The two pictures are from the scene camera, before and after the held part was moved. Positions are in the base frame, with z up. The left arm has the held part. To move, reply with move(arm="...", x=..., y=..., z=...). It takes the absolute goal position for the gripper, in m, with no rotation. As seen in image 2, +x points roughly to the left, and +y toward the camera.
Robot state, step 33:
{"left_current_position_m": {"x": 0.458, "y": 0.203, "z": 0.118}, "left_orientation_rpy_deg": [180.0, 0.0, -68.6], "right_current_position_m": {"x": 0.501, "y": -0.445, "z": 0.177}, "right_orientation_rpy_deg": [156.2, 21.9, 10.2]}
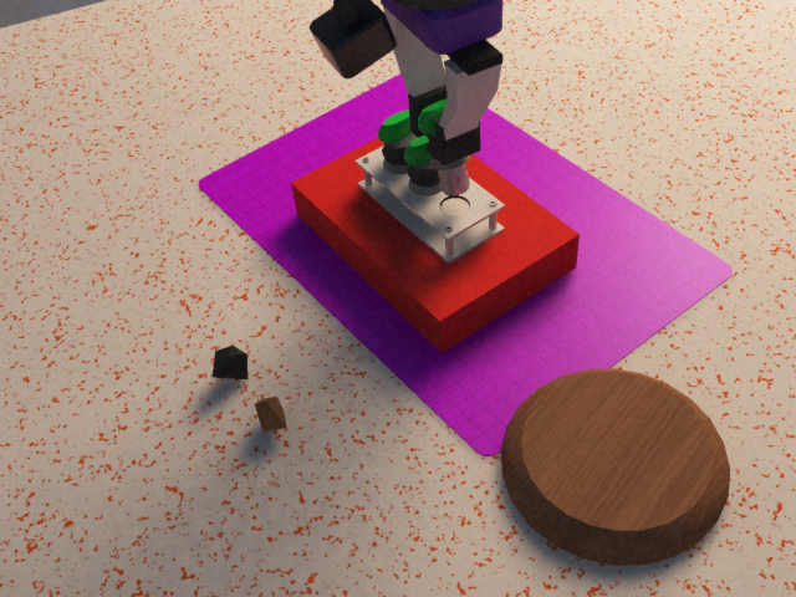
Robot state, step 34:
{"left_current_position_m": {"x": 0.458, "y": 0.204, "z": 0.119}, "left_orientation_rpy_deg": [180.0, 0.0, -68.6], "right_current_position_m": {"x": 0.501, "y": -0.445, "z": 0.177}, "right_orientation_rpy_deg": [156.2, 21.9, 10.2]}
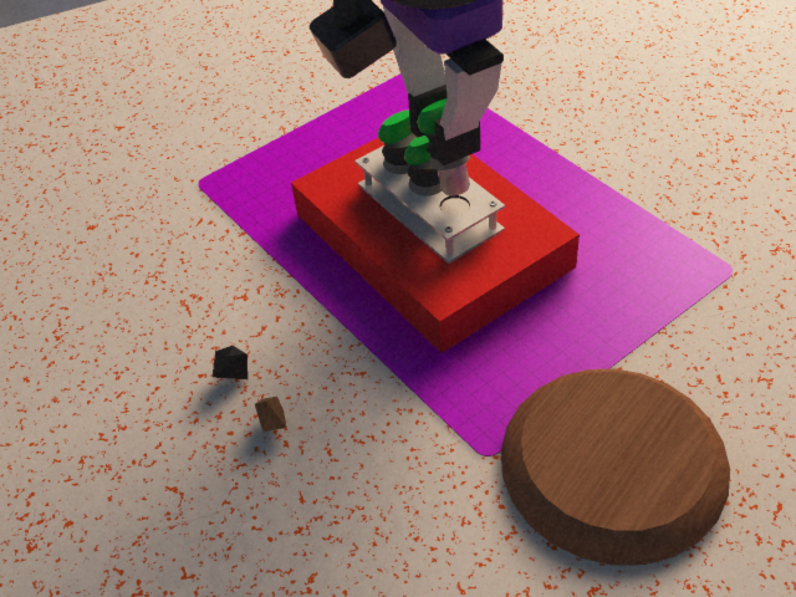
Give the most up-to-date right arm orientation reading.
[156.2, 21.9, 10.2]
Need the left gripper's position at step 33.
{"x": 0.458, "y": 0.203, "z": 0.118}
